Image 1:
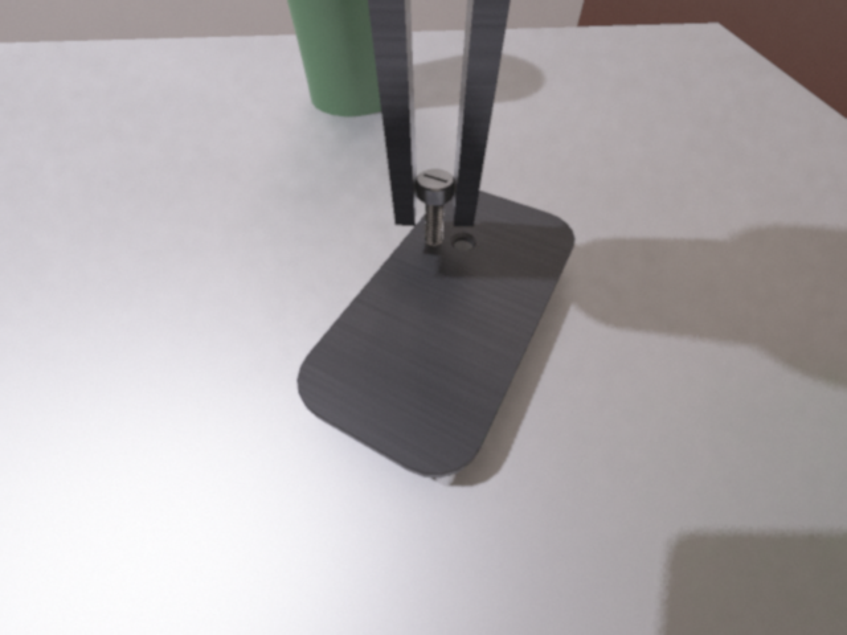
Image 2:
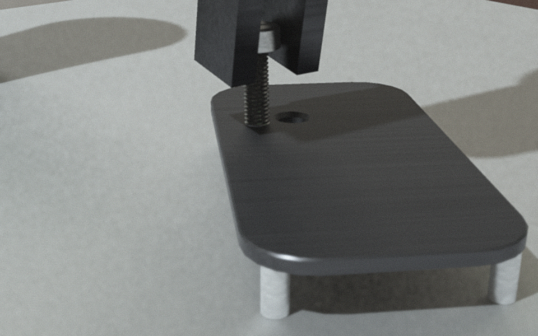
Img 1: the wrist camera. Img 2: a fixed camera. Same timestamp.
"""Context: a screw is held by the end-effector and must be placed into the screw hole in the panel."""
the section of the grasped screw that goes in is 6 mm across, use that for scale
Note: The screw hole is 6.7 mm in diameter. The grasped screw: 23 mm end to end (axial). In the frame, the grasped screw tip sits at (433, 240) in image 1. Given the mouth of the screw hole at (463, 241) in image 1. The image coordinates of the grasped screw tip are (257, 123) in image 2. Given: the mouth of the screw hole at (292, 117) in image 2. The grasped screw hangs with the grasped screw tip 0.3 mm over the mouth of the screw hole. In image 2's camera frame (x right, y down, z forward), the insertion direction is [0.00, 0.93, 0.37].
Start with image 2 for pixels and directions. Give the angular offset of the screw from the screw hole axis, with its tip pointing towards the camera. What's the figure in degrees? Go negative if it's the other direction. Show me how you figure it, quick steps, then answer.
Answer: If it were straight, the screw would be seen about 71° from end-on
It's seen about 73° from end-on
Its top leans 73 - 71 = 2° further from the camera, so its tip points nearer to the camera
=> 2
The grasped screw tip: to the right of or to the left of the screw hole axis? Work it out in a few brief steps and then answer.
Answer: Tip at (257, 123), screw hole at (292, 117)
Gap along the axis ≈ 0.3 mm
Pushed straight in, it lands at (257, 124)
Its miss has a component of 34.6 px to the left
Scale that way ≈ 4.24 px/mm
Offset = 34.6 / 4.24 = 8.2 mm
=> Left
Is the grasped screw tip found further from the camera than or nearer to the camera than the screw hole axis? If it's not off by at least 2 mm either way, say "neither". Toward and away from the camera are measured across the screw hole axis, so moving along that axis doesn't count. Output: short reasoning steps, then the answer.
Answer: Image 2: tip at (257, 123), screw hole at (292, 117)
Image 1: tip at (433, 240), screw hole at (463, 241)
Let g be the gap along the axis, d the offset away from image 2's camera, and s the offset to the right in image 2
s ≈ -8.2 mm
In image 2 it looks -1.6 mm out along the axis: 0.95 g + 0.32 d + 0.01 s = -1.6
In image 1 it looks -9.9 mm across the axis (right is positive): 0.49 d + 0.87 s = -9.9
Solving: g = 0.3 mm, d = -5.6 mm
=> Nearer
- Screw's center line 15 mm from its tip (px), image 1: (434, 202)
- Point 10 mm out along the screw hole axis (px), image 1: (466, 217)
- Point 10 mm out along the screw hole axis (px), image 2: (292, 76)
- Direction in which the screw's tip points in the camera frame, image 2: [0.02, 0.94, 0.34]
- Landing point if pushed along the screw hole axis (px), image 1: (433, 240)
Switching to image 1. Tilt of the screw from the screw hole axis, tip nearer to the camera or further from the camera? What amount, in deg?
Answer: 3° nearer
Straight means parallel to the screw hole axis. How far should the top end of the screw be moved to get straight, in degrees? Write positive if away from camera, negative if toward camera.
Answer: -3°
